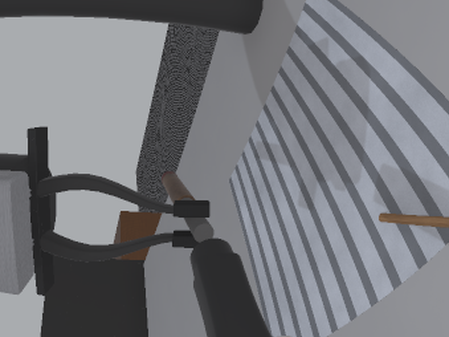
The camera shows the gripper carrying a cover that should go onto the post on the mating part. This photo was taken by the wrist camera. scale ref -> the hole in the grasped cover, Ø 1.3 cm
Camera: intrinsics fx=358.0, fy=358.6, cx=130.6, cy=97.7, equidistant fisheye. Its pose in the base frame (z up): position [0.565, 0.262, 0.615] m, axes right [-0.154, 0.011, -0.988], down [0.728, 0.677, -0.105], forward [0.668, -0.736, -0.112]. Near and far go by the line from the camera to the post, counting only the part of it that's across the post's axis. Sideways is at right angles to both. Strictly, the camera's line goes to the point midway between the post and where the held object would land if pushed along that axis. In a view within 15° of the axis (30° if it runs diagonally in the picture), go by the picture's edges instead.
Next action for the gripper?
Tilt the cover's tail end 7.3° right and 7.0° toward the camera, pivoting on its leading end. Shift the cover 2.9 mm right and 3.7 mm toward the camera. Then push it straight on.
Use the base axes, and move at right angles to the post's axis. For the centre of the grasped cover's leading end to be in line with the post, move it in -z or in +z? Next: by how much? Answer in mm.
-z, 0.1 mm
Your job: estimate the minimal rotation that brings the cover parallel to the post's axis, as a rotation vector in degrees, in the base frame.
[-1, -2, 10]
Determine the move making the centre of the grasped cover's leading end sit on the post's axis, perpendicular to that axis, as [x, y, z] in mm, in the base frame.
[-3.4, -3.2, -0.1]
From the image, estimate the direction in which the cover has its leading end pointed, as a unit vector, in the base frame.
[0.54, -0.83, -0.12]
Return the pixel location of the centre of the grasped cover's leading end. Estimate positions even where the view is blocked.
(211, 255)
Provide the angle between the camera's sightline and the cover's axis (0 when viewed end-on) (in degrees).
36.0°
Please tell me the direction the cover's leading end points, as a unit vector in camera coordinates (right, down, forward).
[0.02, -0.15, 0.99]
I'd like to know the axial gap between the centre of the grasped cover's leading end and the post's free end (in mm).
21.6 mm
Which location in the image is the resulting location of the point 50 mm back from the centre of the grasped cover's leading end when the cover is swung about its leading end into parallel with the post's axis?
(240, 304)
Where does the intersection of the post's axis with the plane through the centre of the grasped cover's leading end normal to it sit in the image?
(212, 247)
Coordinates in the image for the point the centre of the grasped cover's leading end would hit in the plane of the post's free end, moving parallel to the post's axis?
(202, 240)
